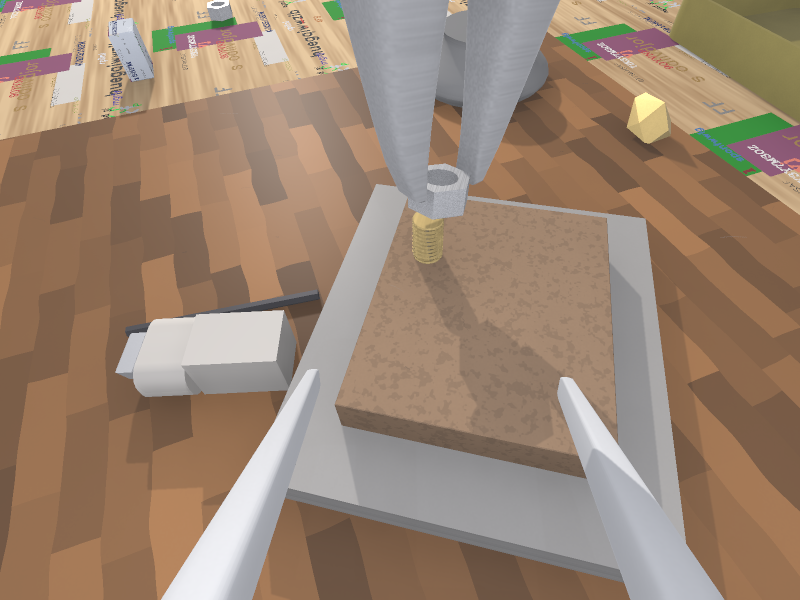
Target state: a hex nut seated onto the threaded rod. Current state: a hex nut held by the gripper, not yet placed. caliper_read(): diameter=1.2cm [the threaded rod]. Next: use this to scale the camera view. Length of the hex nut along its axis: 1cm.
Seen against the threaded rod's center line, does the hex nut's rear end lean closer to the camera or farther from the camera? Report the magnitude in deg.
11 deg farther
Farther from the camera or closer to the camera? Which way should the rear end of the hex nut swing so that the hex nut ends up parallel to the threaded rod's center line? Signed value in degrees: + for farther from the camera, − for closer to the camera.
-11
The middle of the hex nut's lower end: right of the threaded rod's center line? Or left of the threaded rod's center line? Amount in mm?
3.3 mm right
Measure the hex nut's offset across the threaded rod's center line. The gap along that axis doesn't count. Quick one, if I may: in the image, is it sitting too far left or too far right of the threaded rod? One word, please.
right
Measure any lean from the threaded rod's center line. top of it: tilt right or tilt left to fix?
left
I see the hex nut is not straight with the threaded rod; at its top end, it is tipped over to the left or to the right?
It is tipped to the right.
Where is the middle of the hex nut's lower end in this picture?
[437, 204]
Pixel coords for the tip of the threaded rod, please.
[428, 218]
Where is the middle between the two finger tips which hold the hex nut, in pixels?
[441, 188]
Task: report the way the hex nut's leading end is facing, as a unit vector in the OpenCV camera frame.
[-0.03, 0.75, 0.66]
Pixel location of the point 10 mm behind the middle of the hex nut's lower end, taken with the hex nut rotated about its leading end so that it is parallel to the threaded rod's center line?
[438, 180]
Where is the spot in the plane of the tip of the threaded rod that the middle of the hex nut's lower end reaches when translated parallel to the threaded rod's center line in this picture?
[437, 218]
